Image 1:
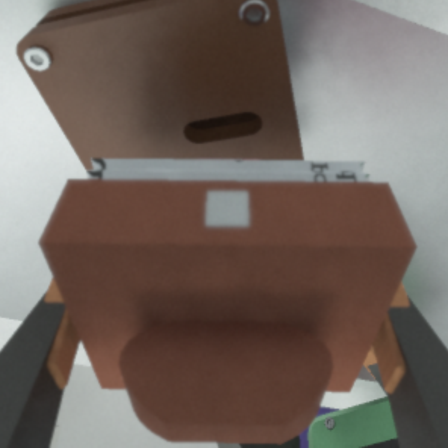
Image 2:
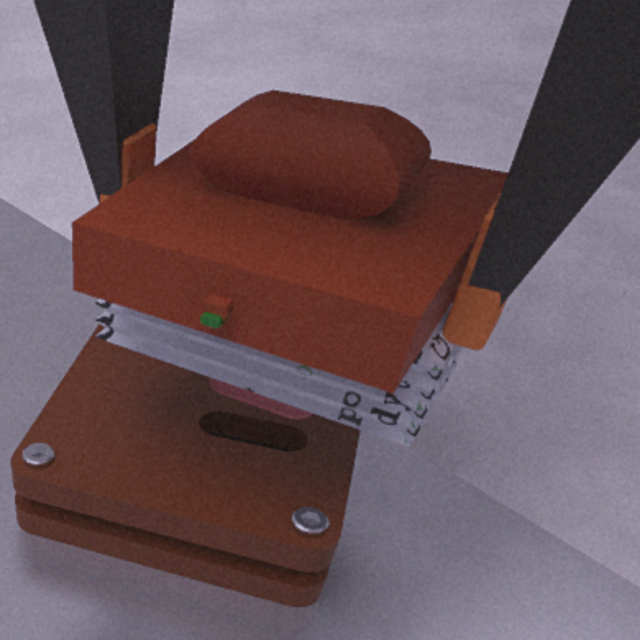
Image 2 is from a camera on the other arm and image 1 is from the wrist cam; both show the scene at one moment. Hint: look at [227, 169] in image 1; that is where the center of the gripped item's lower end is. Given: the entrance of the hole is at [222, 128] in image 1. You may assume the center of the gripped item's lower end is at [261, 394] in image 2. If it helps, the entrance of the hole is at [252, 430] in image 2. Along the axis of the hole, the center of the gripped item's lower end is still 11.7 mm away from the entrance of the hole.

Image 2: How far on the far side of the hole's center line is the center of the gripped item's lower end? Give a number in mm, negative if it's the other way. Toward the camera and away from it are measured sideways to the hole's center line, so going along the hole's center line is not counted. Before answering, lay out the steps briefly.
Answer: Image 2: tip at [261, 394], hole at [252, 430]
Image 1: tip at [227, 169], hole at [222, 128]
Let g be the gap along the axis, d the offset away from image 2's camera, and s the offset to the right in image 2
s ≈ 0.4 mm
In image 2 it looks 6.8 mm out along the axis: 0.78 g + 0.63 d = 6.8
In image 1 it looks 10.0 mm out along the axis: 0.64 g - 0.72 d - 0.26 s = 10.0
Solving: g = 11.7 mm, d = -3.7 mm
=> -3.7

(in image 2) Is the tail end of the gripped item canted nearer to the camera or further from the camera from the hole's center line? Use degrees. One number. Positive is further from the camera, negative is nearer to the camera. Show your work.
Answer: Tip at [261, 394]
50 mm back along its center line: [316, 106]
If it were straight, that would be at [316, 106]
The difference has a component of 0.0 px further from the camera
At about 2.43 px/mm, that's 0.0 / 2.43 = 0.0 mm
Its tail end leans asin(0.0 / 50) = 0° that way
=> 0

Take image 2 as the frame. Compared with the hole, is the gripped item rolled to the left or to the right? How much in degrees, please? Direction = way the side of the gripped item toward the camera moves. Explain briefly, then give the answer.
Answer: Across its tip, its midline runs from [213, 378] to [312, 412]
Matched to the hole, that would run from [208, 384] to [316, 405]
So it's rolled about 13° to the left
=> left, 13°

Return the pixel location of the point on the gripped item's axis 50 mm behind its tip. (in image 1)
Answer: [225, 433]

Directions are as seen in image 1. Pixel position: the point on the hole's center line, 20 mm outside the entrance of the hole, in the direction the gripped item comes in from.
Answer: [220, 185]

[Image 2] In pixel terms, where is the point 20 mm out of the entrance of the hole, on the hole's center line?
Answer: [268, 346]

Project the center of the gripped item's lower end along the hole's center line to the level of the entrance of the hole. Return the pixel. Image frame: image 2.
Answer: [252, 442]

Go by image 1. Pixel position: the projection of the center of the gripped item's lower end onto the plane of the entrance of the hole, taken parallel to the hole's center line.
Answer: [228, 137]

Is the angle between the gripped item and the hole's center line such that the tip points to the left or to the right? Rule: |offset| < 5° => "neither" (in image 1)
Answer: neither

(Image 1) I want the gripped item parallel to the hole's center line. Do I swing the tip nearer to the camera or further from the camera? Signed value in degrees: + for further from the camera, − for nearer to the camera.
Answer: 0
